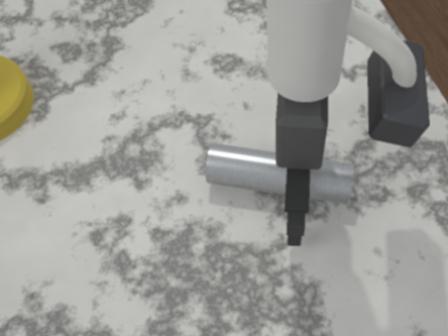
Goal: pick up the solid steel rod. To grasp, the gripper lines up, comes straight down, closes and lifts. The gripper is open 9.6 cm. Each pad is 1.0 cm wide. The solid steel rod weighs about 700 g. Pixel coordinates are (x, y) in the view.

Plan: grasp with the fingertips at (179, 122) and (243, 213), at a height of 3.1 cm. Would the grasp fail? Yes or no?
Yes
